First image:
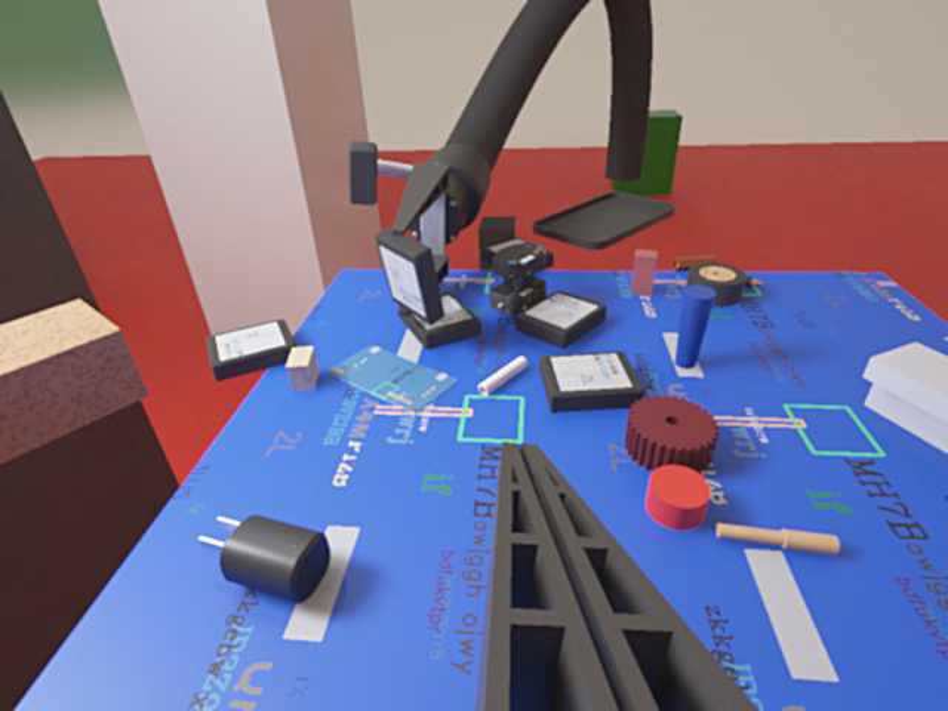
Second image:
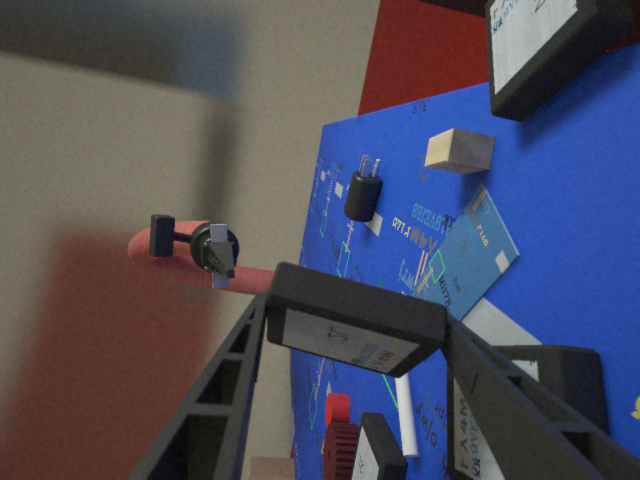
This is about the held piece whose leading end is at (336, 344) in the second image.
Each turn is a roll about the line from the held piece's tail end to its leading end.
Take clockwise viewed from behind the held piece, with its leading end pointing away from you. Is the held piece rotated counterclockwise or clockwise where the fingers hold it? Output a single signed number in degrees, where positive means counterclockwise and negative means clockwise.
-11.9
